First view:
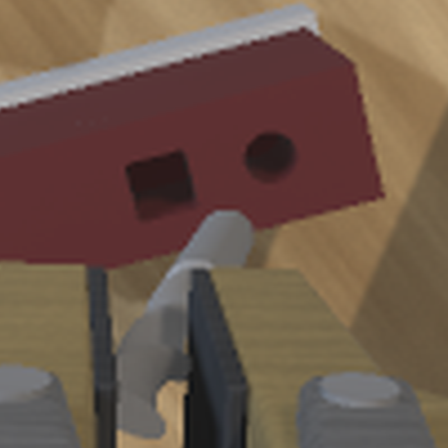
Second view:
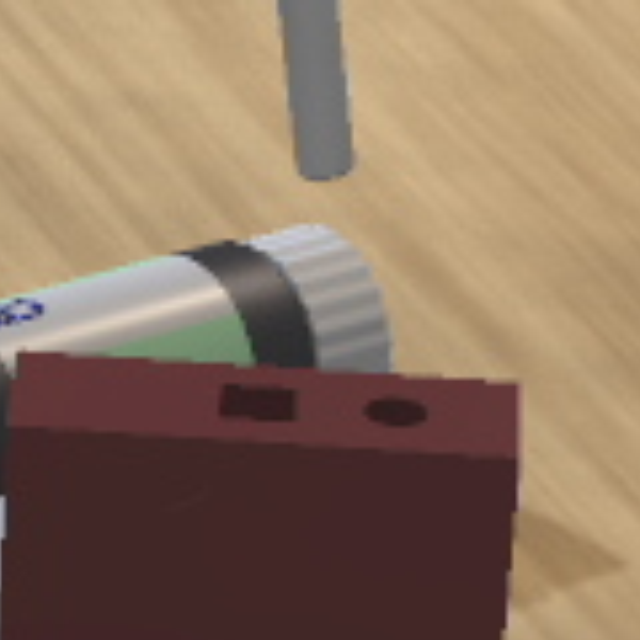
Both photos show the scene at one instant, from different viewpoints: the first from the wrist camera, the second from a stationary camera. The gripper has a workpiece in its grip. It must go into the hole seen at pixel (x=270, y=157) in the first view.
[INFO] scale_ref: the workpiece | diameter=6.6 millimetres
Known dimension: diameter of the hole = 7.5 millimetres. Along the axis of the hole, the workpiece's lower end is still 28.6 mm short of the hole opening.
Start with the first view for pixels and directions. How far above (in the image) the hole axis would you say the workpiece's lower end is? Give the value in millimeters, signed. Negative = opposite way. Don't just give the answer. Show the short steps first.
Leading end at [227, 235], hole at [270, 157]
Gap along the axis ≈ 28.6 mm
Pushed straight in, it lands at [205, 185]
Its miss has a component of 27.2 px down in the image
Scale that way ≈ 6.96 px/mm
Offset = 27.2 / 6.96 = 3.9 mm
Answer: -3.9

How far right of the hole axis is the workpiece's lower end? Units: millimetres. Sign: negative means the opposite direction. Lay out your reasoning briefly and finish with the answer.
Leading end at [227, 235], hole at [270, 157]
Gap along the axis ≈ 28.6 mm
Pushed straight in, it lands at [205, 185]
Its miss has a component of 64.4 px left
Scale that way ≈ 7.11 px/mm
Offset = 64.4 / 7.11 = 9.1 mm
Answer: -9.1

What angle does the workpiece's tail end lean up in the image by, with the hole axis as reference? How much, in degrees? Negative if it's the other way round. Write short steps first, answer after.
Leading end at [227, 235]
50 mm back along its center line: [175, 325]
If it were straight, that would be at [285, 372]
The difference has a component of 43.1 px up in the image
At about 10.5 px/mm, that's 43.1 / 10.5 = 4.1 mm
Its tail end leans asin(4.1 / 50) = 5° that way, so its leading end points down in the image
Answer: 5
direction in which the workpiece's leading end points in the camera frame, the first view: [0.20, -0.16, 0.97]
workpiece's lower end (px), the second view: [326, 174]
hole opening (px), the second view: [396, 412]
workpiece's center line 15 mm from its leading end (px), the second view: [311, 38]
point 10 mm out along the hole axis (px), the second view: [402, 330]
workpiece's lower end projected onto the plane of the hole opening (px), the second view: [310, 412]
